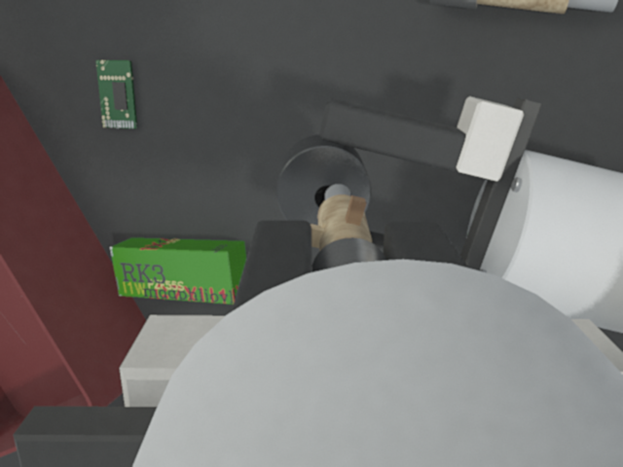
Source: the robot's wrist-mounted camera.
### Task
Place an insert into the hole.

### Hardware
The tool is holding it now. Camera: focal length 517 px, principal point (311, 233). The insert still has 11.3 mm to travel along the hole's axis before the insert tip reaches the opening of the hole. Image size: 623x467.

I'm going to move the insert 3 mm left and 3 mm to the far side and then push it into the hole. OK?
Not yet. Swing the insert's back end 4° to the near side, pivoting on its leading end. Then make that move, and slide it straight in.
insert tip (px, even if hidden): (338, 196)
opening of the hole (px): (327, 197)
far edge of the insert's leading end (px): (339, 207)
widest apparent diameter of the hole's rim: 26 px
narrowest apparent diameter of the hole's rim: 25 px
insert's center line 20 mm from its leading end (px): (341, 221)
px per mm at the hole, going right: 3.0
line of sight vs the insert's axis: 21°
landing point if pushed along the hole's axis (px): (336, 186)
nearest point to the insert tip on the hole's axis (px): (328, 208)
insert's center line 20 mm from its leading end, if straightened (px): (341, 217)
